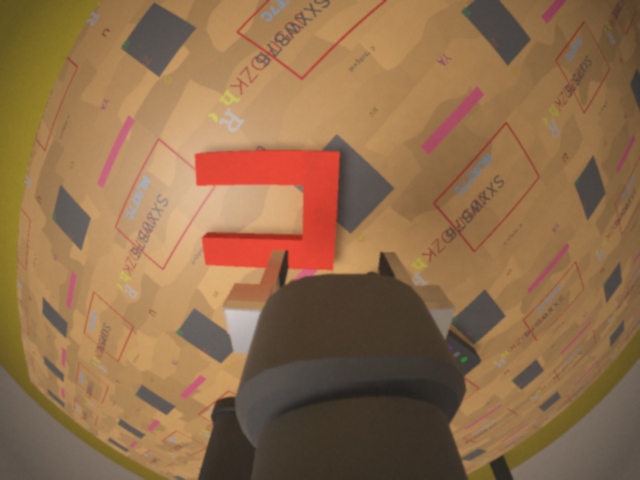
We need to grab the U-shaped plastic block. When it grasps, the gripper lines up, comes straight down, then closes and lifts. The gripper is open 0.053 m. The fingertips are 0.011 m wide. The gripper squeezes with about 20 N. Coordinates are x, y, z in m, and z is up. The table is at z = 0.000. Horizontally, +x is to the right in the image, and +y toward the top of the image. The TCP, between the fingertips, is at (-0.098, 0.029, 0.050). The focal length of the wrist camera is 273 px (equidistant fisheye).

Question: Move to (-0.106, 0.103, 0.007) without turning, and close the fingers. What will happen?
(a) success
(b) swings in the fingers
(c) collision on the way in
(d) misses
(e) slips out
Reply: d

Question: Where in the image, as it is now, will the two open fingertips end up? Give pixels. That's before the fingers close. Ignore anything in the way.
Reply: (281, 130) and (360, 131)

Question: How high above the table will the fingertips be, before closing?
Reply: 0.007 m
